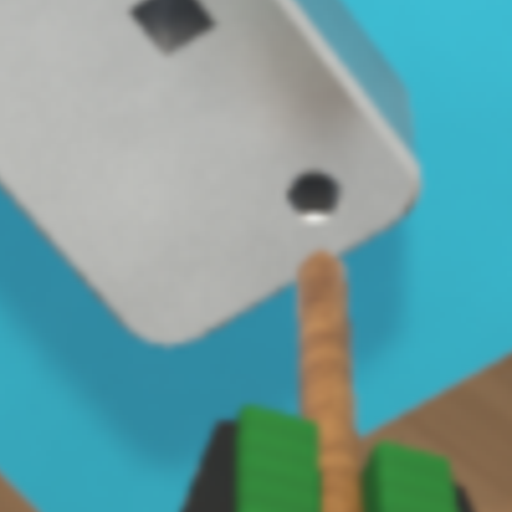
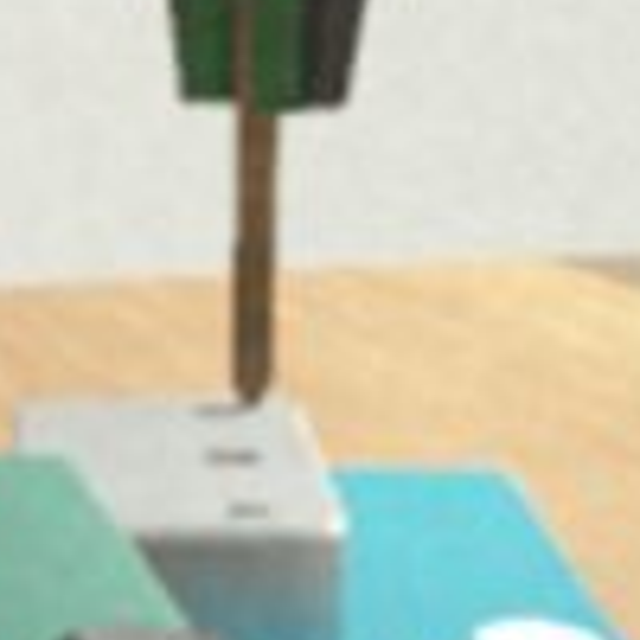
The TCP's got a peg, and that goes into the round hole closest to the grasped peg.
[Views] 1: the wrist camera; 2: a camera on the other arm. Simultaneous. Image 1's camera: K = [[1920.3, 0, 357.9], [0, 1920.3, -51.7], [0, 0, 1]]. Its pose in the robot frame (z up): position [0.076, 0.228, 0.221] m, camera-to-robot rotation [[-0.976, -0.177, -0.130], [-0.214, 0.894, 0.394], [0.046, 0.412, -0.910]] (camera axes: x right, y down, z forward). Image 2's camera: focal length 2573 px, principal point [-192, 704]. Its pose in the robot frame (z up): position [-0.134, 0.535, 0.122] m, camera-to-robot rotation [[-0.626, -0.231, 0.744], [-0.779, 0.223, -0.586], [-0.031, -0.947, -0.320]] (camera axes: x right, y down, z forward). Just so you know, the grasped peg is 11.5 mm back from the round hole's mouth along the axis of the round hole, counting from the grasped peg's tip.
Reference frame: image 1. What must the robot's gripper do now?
It's lined up and straight, so guide it straight in.
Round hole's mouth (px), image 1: [314, 196]
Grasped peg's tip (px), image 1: [320, 258]
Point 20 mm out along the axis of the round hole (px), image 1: [319, 308]
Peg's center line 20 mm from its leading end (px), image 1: [326, 383]
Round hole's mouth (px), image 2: [245, 510]
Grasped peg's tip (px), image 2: [250, 407]
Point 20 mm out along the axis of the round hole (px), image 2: [249, 327]
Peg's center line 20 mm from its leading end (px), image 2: [255, 219]
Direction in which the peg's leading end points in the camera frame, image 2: [0.03, 0.95, 0.31]
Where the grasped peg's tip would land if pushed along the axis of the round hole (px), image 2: [247, 510]
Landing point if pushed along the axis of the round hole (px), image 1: [317, 196]
